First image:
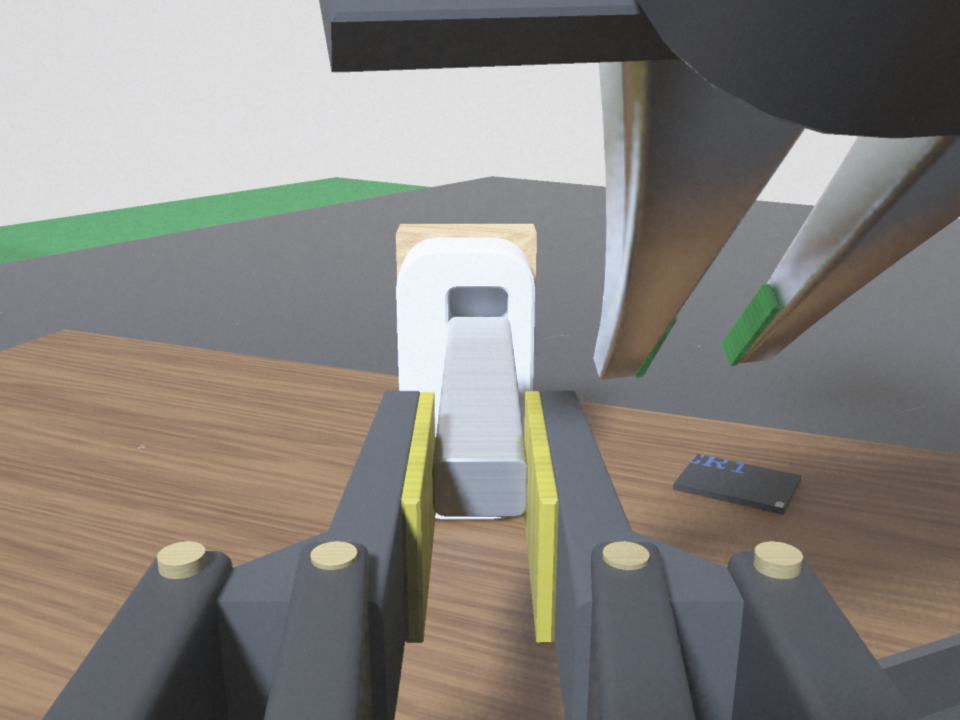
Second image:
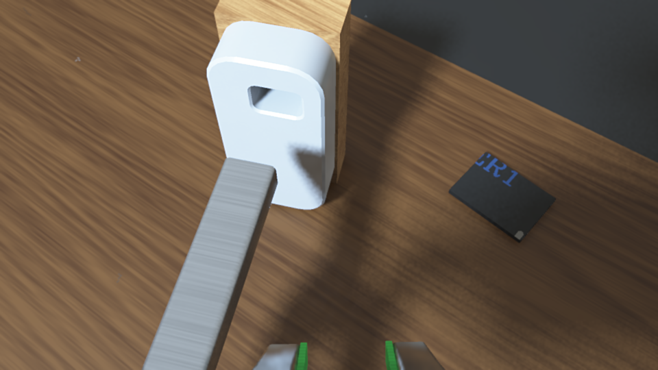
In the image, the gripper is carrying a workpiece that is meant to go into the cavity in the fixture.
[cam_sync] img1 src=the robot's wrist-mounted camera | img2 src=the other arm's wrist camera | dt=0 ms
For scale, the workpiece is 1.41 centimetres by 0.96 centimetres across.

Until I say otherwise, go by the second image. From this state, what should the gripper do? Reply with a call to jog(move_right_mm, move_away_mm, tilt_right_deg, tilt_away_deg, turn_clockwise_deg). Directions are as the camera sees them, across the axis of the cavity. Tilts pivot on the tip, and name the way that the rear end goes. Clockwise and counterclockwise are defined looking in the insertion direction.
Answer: jog(-0.2, 0.4, 0, 0, 0)

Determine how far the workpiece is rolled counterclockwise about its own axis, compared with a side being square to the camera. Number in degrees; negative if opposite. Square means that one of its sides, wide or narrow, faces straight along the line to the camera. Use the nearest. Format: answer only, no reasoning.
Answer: 17
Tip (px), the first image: (479, 337)
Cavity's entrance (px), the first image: (478, 309)
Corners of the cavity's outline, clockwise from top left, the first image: (447, 288), (508, 288), (508, 330), (447, 330)
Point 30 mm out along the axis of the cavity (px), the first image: (478, 345)
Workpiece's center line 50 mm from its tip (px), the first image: (479, 421)
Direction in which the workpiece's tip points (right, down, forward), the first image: [0.00, -0.32, 0.95]
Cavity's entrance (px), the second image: (276, 103)
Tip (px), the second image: (252, 170)
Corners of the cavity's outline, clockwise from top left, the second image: (248, 86), (301, 95), (302, 119), (252, 110)
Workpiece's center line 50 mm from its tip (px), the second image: (186, 349)
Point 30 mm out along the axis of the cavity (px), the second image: (244, 188)
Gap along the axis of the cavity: 24.4 mm
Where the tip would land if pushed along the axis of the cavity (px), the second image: (277, 102)
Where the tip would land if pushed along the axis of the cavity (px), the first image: (479, 308)

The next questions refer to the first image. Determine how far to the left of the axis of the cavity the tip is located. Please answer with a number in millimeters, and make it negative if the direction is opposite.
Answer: -0.3
